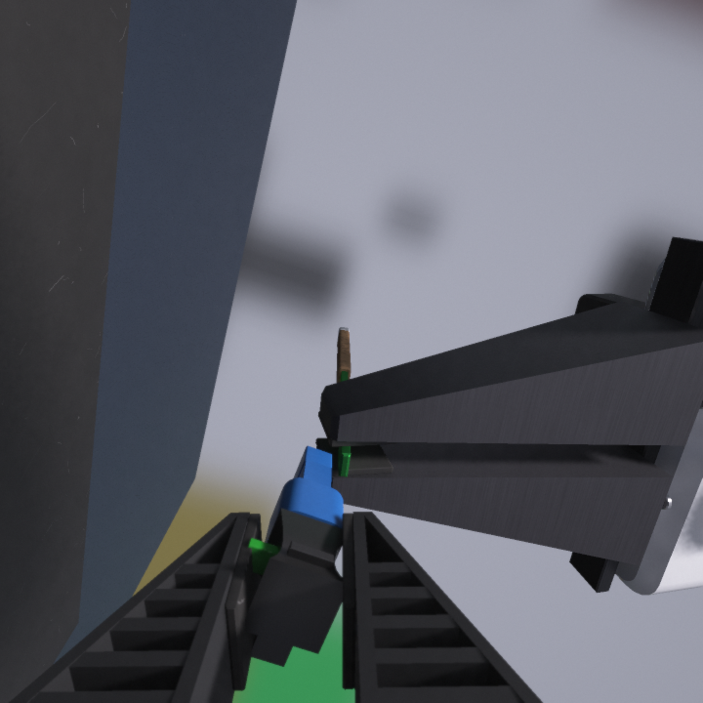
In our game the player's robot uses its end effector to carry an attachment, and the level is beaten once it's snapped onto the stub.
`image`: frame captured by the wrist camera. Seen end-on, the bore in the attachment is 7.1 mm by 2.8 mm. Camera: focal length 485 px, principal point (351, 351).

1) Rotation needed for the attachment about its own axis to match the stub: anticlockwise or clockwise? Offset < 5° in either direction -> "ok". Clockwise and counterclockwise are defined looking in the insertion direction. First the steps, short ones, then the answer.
Across its leading end, its midline runs from (298, 464) to (324, 473)
Matched to the stub, that would run from (297, 467) to (325, 470)
So it's rolled about 14° clockwise
=> Anticlockwise
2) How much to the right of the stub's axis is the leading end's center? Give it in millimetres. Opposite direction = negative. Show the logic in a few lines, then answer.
Leading end at (311, 469), stub at (344, 466)
Gap along the axis ≈ 2.3 mm
Pushed straight on, it lands at (312, 463)
Its miss has a component of 32.4 px to the left
Scale that way ≈ 4.17 px/mm
Offset = 32.4 / 4.17 = 7.8 mm
=> -7.8
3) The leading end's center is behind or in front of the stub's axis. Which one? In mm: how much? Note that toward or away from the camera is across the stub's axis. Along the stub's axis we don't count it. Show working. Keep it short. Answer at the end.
Leading end at (311, 469), stub at (344, 466)
Gap along the axis ≈ 2.3 mm
Pushed straight on, it lands at (312, 463)
Its miss has a component of 1.2 px toward the viewer
Scale that way ≈ 3.61 px/mm
Offset = 1.2 / 3.61 = 0.3 mm
=> In front, 0.3 mm
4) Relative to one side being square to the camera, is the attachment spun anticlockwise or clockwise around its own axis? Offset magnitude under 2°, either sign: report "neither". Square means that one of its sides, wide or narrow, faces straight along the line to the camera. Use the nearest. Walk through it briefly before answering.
Across its leading end, its midline runs from (298, 464) to (324, 473)
Square to the camera, that would run from (297, 467) to (325, 470)
So it's rolled about 14° clockwise
=> Clockwise
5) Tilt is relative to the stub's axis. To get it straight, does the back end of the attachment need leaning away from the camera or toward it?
Away from the camera
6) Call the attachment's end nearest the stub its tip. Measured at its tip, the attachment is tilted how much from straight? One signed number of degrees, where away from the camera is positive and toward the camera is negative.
+6°
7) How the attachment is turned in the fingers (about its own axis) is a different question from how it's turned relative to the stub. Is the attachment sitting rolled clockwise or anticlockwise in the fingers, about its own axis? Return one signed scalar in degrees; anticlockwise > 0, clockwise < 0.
-21
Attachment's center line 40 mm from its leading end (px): (297, 587)
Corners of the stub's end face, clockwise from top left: (342, 454), (349, 455), (346, 477), (339, 476)
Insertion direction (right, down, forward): [-0.02, -0.33, 0.94]
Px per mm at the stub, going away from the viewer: 3.6
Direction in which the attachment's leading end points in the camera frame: [-0.02, -0.22, 0.97]
